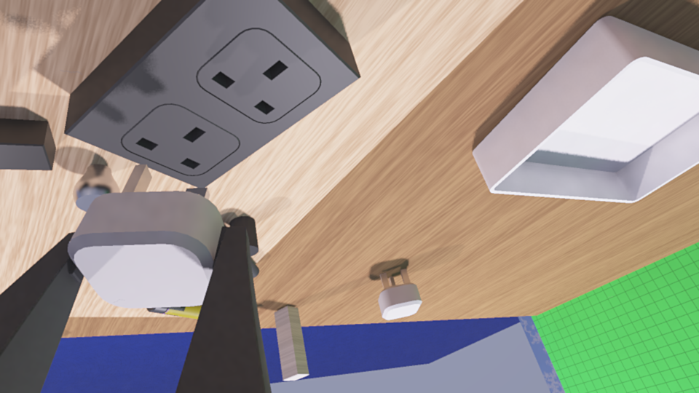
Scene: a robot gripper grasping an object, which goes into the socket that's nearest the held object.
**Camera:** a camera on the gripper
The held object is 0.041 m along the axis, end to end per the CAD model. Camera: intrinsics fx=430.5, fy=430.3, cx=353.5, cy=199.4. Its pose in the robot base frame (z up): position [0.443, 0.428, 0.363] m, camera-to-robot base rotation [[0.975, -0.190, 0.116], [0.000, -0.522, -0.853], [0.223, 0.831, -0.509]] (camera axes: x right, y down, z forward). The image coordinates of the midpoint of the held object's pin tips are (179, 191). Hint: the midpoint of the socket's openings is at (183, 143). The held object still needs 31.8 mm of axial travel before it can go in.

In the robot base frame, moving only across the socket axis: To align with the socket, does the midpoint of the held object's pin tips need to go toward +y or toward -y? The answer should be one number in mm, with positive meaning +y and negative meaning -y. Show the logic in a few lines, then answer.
Move to the right ≈ 2.1 mm, along [0.95, -0.30, 0.00]
Move away from the viewer ≈ 8.8 mm, along [-0.30, -0.95, 0.00]
y: 2.1 × -0.3 + 8.8 × -0.95 = -9.0 mm
Answer: -9.0
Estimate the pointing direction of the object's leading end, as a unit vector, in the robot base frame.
[0.17, -0.25, -0.95]
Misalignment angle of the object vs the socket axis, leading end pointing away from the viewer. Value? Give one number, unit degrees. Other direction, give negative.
+11
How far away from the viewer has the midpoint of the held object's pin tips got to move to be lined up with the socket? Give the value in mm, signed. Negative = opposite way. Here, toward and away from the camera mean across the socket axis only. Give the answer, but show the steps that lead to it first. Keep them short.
Leading end at (179, 191), socket at (183, 143)
Gap along the axis ≈ 31.8 mm
Pushed straight in, it lands at (177, 129)
Its miss has a component of 13.6 px toward the viewer
Scale that way ≈ 1.54 px/mm
Offset = 13.6 / 1.54 = 8.8 mm
Answer: +8.8
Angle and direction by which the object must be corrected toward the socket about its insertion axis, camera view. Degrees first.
37° counterclockwise
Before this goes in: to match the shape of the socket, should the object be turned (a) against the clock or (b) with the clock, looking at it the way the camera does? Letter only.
a
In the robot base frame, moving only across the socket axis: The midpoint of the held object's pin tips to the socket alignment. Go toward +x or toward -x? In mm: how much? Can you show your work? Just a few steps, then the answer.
Move to the right ≈ 2.1 mm, along [0.95, -0.30, 0.00]
Move away from the viewer ≈ 8.8 mm, along [-0.30, -0.95, 0.00]
x: 2.1 × 0.95 + 8.8 × -0.3 = -0.6 mm
Answer: -x, 0.6 mm
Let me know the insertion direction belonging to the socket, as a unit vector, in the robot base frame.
[0.00, 0.00, -1.00]
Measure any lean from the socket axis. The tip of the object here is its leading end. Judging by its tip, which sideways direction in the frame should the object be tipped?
Left
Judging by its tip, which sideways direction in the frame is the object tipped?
Right
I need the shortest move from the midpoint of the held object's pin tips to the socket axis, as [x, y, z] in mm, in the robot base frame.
[-0.7, -9.0, 0.0]
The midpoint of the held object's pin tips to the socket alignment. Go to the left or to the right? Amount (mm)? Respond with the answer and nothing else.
right, 2.1 mm
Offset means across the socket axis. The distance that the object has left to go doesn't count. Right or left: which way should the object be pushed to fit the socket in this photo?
It should be pushed to the right.
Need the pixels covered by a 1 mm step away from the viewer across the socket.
1.5
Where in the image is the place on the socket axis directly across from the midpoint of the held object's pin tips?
(184, 203)
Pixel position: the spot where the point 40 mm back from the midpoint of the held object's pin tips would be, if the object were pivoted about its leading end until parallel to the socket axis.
(180, 288)
